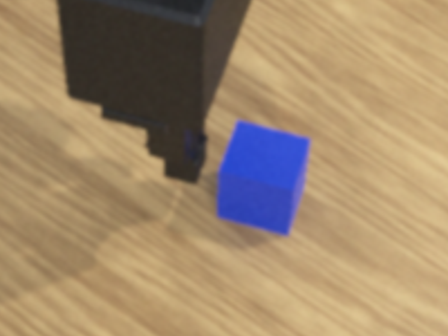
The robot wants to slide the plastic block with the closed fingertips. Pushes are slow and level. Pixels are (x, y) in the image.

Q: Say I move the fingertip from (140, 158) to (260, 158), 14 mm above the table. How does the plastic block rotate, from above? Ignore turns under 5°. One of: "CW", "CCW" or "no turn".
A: CW
